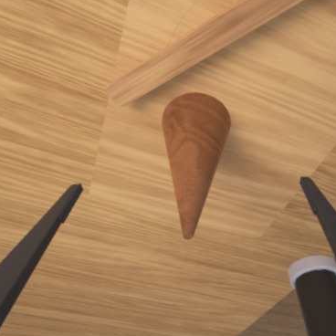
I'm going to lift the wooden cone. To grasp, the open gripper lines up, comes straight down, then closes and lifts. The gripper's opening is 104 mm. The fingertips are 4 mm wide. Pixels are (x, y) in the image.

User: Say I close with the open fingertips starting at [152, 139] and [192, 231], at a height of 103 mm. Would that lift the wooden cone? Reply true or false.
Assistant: false
